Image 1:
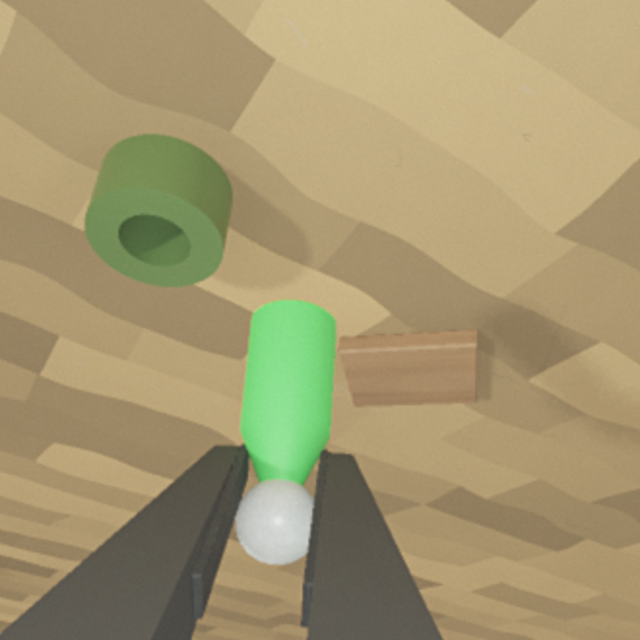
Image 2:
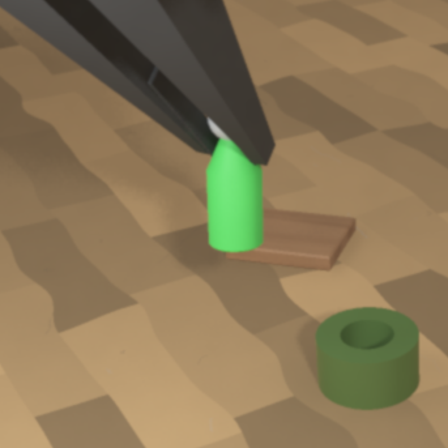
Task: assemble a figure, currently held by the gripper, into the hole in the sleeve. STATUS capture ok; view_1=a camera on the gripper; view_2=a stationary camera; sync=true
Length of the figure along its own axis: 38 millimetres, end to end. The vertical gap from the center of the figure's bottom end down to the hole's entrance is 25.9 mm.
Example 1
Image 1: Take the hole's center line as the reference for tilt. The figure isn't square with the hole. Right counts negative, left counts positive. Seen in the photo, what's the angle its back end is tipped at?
-3°
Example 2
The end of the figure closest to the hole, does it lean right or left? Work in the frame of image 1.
It leans left.
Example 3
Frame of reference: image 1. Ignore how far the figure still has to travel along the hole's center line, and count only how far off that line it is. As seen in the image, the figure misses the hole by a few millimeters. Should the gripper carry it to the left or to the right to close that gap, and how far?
To the left, 26 mm
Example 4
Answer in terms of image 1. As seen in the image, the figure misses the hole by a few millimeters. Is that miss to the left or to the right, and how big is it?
To the right, 26 mm
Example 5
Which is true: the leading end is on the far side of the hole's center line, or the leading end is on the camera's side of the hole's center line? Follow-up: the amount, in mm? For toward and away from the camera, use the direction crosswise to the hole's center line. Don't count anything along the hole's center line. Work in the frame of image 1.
18 mm to the camera's side
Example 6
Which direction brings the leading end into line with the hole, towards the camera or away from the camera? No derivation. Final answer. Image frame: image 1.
away
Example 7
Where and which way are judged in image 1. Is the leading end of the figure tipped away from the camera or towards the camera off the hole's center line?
towards
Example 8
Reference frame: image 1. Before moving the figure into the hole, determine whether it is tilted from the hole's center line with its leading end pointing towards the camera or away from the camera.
towards
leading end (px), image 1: (294, 320)
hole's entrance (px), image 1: (154, 241)
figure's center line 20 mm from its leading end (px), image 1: (284, 439)
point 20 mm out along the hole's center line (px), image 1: (133, 325)
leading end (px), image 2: (236, 242)
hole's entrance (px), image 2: (367, 334)
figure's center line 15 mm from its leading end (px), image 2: (234, 185)
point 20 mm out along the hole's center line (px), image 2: (364, 266)
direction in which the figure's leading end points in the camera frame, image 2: [-0.01, 0.93, 0.37]
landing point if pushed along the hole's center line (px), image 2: (244, 331)
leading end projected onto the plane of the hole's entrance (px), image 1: (307, 202)
